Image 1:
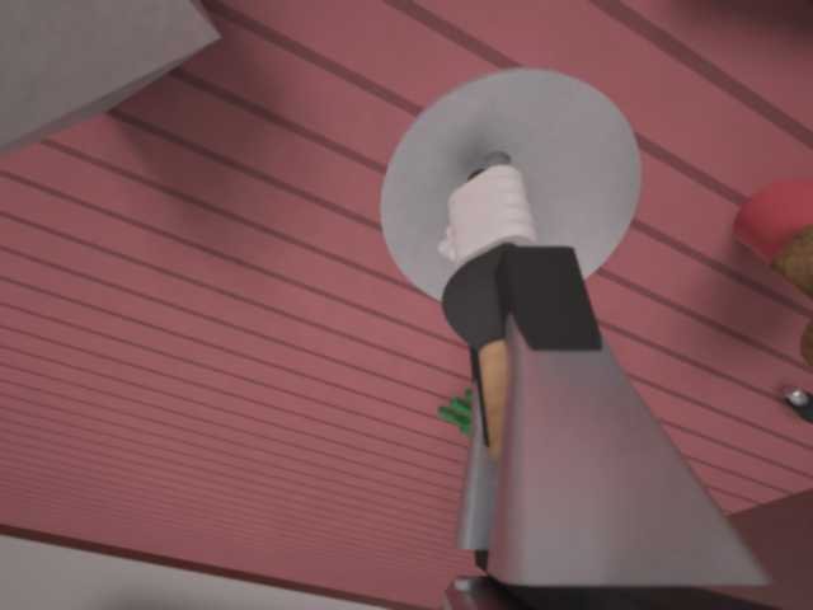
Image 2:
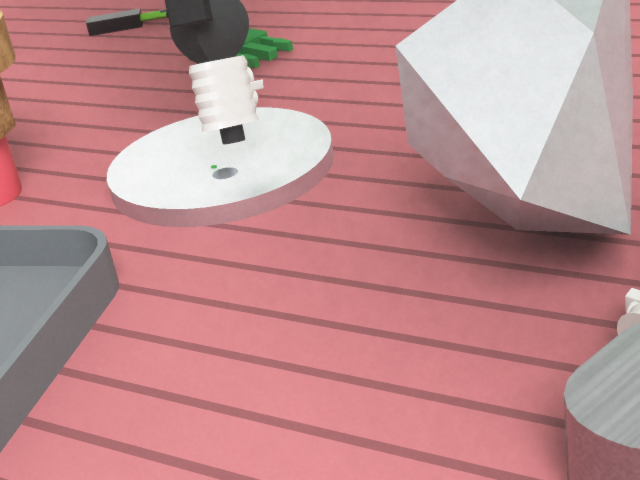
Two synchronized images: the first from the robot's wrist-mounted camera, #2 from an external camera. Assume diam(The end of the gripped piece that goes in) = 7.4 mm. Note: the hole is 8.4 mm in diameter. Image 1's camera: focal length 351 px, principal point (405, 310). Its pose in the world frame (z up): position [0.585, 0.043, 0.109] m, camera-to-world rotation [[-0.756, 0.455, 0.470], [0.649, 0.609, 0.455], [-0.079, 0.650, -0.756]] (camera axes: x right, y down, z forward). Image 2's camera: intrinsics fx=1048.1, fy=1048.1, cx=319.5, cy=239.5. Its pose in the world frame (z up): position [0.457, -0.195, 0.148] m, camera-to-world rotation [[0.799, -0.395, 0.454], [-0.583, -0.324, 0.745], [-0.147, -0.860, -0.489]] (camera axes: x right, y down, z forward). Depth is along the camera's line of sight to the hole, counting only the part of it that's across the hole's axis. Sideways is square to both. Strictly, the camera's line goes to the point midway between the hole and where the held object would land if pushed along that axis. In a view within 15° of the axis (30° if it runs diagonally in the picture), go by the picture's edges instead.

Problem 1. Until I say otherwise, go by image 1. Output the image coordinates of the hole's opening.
(496, 166)

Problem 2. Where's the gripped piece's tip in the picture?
(481, 180)

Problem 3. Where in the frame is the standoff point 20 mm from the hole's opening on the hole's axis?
(506, 195)

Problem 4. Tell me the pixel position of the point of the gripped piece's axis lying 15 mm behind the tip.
(488, 223)

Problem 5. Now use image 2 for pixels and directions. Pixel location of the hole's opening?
(225, 173)

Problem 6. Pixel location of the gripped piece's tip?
(234, 142)

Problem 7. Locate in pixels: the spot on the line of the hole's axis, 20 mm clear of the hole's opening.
(212, 116)

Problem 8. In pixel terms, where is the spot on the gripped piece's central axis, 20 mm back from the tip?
(220, 79)

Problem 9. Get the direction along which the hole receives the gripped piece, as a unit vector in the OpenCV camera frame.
[0.15, 0.86, 0.49]

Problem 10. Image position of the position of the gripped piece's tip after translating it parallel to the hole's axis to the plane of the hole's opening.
(240, 171)

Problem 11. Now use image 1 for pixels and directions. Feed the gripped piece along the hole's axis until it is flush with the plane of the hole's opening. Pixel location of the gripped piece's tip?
(478, 166)

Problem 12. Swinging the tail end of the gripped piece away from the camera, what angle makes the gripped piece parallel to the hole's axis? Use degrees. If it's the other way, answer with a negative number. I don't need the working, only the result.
-20

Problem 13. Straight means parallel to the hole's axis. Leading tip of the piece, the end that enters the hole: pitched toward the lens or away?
Toward the lens

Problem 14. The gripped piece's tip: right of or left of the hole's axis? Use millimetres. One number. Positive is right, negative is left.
-4.6
